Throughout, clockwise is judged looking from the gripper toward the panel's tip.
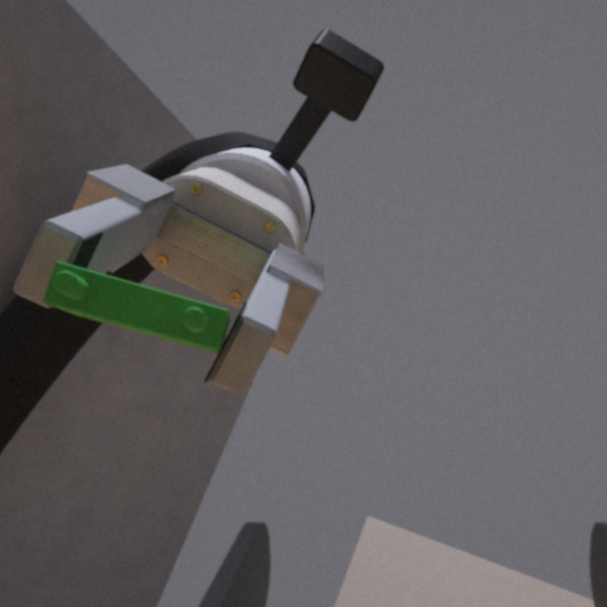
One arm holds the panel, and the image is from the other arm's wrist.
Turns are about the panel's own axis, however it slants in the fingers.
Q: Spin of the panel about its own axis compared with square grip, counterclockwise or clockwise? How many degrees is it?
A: Clockwise, 10°
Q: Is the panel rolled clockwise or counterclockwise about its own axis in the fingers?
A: Clockwise
